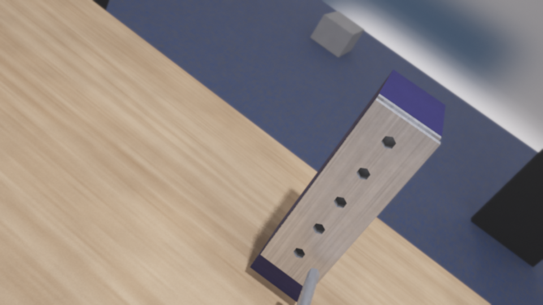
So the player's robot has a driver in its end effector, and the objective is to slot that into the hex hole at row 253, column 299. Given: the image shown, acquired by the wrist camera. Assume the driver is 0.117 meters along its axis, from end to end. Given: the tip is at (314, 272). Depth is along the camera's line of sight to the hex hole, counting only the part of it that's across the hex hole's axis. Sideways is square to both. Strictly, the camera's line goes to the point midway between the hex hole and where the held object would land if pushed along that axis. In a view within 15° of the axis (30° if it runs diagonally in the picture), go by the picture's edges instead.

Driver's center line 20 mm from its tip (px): (307, 294)
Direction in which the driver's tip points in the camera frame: [0.24, -0.25, 0.94]
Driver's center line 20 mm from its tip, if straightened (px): (302, 297)
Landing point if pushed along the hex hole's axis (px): (318, 264)
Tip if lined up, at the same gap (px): (294, 261)
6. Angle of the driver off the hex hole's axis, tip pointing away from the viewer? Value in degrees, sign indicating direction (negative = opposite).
9
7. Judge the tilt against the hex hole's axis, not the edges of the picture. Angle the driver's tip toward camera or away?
toward
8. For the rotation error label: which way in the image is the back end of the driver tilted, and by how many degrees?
Right, 3°
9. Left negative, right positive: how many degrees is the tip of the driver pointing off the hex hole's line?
-3°
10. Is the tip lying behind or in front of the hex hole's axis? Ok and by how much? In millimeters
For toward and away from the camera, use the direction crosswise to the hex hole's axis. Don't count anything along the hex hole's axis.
0 mm
